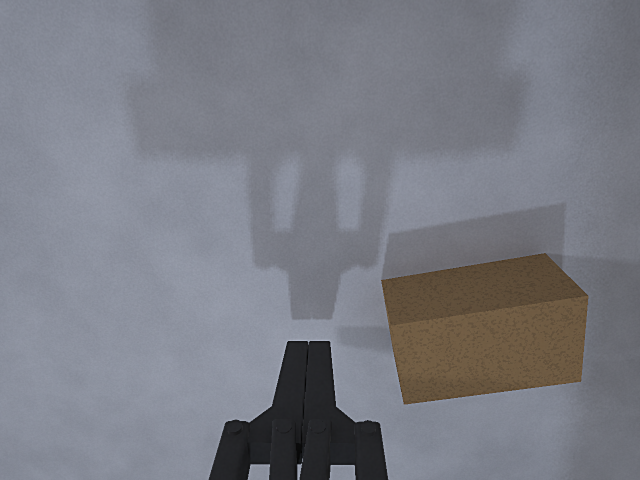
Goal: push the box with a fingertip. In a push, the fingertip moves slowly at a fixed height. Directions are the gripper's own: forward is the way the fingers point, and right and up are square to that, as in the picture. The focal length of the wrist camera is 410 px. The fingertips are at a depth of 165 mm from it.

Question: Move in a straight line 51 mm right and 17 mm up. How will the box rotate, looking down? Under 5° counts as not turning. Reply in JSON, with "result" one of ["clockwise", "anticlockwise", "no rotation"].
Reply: {"result": "clockwise"}
